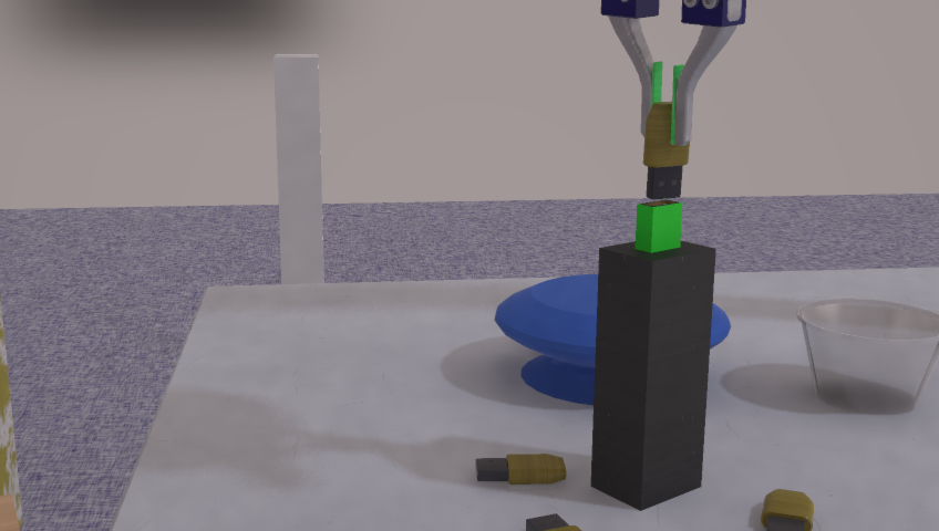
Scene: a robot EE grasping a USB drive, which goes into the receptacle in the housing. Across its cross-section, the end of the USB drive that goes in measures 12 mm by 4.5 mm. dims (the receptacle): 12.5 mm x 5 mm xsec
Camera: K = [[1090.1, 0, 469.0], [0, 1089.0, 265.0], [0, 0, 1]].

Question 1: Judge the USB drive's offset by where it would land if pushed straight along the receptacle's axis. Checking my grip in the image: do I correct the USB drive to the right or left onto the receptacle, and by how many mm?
Left, 1.1 mm
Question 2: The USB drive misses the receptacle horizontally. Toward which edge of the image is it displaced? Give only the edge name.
right
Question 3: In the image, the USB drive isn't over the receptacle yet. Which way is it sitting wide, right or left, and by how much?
Right, 1.1 mm
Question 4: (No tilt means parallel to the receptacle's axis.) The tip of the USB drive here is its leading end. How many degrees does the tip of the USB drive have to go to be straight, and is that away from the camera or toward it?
3.3°, toward the camera
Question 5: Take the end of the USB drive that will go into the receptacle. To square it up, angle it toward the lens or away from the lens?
Toward the lens
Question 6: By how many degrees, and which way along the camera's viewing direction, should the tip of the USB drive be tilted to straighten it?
3.3° toward the camera
